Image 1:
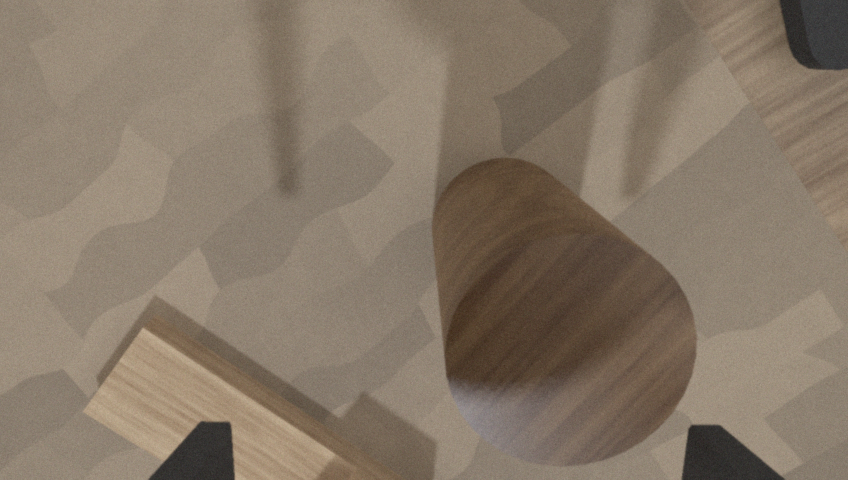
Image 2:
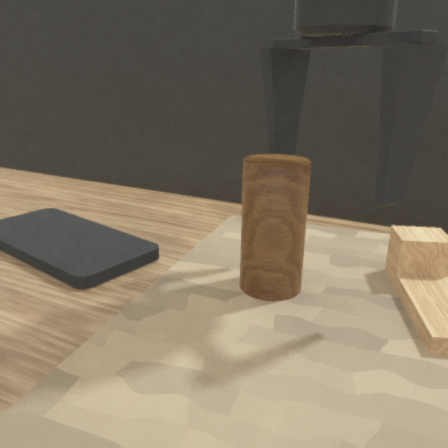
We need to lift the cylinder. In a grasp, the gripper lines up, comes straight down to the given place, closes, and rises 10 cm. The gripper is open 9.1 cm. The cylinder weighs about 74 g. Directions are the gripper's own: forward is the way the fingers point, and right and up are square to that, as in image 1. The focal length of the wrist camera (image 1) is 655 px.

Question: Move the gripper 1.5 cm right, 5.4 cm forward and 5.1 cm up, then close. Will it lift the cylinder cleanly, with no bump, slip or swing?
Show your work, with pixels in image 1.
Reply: Open fingertips: (336, 163) and (683, 168)
Their height above the table: 1.8 cm
Way in: clear.
The fingers overlap it by 7.0 cm from their tips.
Width at the pads: 3.9 cm
Once gripped, the pads press on it about 15° from head-on.
Weight: about 74 g
Center of mass: (527, 274), 1.8 cm horizontally from the middle of where it's gripped
The pads can hold that.
Answer: Yes

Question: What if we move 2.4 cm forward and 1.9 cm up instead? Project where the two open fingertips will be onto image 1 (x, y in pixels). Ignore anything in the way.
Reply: (256, 322) and (653, 326)
